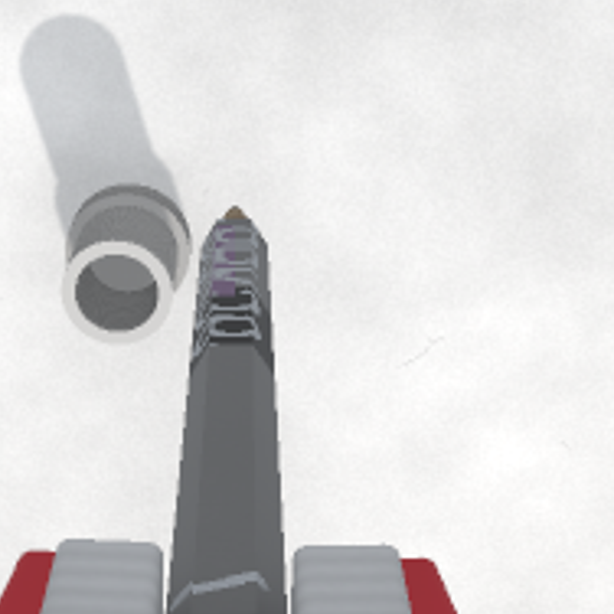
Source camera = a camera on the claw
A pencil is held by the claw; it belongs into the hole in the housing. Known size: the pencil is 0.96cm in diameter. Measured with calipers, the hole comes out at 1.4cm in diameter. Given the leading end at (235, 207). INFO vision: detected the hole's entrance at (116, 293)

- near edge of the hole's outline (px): (122, 254)
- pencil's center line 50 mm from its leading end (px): (233, 316)
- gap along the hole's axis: 6.5 mm
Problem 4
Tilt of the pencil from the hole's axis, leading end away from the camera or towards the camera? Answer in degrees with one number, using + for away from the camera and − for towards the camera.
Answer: 0
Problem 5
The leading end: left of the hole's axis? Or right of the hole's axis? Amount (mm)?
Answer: right, 16.9 mm
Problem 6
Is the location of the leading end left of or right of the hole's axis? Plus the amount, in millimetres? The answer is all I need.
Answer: right, 16.9 mm
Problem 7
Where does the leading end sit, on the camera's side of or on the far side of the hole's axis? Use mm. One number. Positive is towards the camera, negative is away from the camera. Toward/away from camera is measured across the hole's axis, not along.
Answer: 19.9
